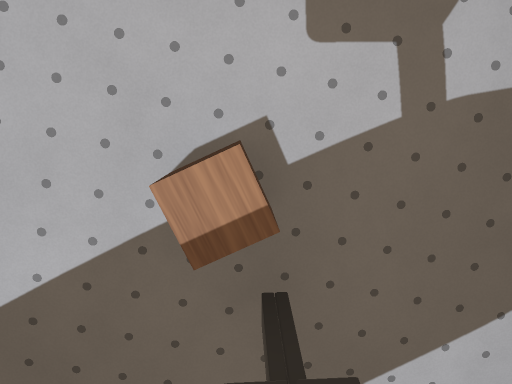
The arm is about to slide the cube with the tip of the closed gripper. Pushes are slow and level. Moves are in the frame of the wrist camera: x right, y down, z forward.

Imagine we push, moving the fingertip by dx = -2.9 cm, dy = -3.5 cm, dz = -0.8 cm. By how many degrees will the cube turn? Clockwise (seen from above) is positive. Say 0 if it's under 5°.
45

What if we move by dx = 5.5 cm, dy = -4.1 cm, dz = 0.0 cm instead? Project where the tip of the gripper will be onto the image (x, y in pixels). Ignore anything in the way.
[427, 193]

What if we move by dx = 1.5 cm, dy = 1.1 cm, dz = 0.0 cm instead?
[315, 337]
